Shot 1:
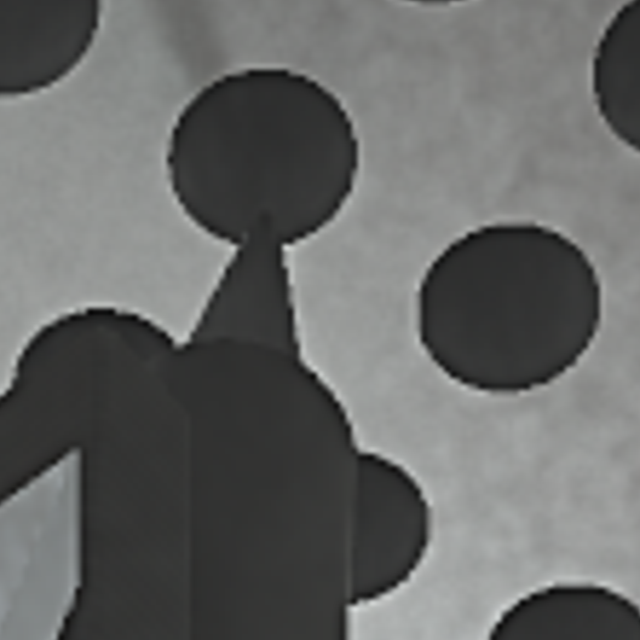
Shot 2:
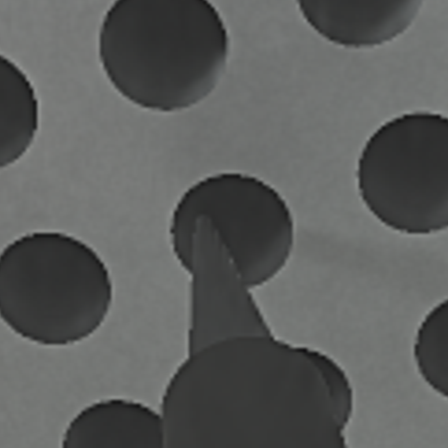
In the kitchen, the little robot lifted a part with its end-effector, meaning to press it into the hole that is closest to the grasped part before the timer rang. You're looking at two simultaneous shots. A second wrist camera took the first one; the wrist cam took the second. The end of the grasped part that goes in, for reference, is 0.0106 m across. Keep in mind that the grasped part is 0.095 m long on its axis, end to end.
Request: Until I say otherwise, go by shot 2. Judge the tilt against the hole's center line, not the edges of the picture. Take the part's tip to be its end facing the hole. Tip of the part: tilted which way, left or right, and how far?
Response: 8° to the left

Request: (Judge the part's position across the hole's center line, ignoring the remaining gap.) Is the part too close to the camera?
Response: Yes.

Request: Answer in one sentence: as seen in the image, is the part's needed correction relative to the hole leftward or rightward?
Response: Its needed correction is rightward.
